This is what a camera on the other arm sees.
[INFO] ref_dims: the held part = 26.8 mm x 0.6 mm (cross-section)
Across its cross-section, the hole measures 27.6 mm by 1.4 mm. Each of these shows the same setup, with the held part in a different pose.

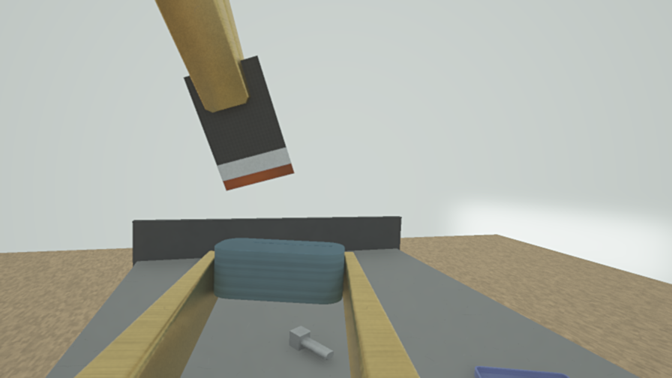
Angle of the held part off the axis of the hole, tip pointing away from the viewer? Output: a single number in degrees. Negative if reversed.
11
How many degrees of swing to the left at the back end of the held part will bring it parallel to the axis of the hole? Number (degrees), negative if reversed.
-19
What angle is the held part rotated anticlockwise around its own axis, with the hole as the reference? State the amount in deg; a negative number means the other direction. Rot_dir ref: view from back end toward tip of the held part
0
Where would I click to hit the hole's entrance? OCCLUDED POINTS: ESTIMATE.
x=292, y=244
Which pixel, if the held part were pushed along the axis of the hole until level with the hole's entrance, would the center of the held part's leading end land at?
x=258, y=237
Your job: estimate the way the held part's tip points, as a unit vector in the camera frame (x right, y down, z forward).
[0.26, 0.92, 0.28]

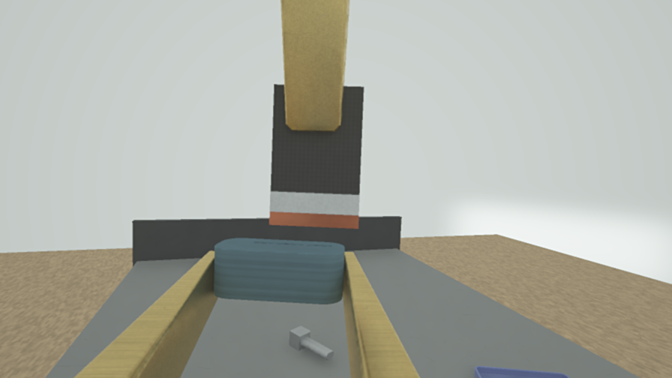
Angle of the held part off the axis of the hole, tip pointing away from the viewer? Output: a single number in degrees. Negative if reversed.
-1
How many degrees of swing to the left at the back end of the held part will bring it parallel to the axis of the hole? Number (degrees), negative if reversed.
0
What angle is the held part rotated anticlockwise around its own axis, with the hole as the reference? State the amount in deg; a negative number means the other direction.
0
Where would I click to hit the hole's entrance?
x=292, y=244
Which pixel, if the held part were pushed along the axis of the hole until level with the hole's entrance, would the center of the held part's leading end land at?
x=312, y=256
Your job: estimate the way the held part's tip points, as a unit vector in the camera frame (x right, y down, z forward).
[-0.04, 1.00, 0.03]

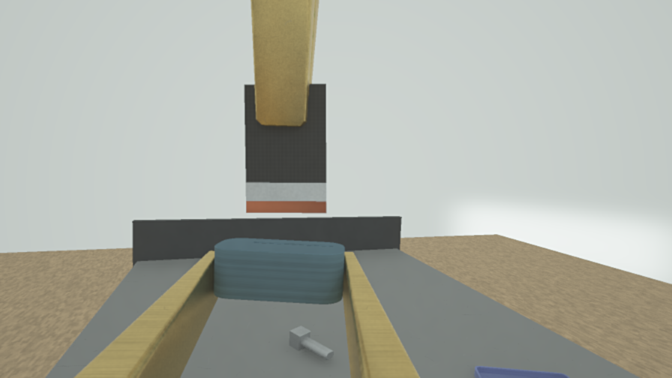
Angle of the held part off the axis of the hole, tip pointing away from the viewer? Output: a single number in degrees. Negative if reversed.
0
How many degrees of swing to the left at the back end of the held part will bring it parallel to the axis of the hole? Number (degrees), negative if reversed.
-2
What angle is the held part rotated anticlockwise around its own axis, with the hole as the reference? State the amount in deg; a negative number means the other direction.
0
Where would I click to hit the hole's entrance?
x=292, y=244
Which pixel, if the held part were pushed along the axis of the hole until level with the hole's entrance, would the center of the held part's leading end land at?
x=285, y=247
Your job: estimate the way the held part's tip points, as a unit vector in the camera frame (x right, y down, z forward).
[0.00, 1.00, 0.07]

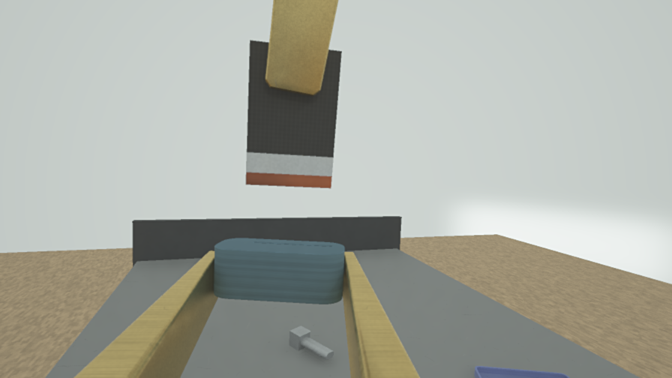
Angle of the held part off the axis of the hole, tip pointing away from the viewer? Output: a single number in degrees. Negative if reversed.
8
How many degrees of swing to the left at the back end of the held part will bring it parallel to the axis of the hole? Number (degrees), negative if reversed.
1
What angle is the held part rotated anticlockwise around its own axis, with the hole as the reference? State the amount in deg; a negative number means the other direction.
13
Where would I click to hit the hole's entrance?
x=292, y=244
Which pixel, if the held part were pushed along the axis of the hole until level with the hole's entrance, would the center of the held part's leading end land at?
x=287, y=250
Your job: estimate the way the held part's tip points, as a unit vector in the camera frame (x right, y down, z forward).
[-0.08, 0.98, 0.20]
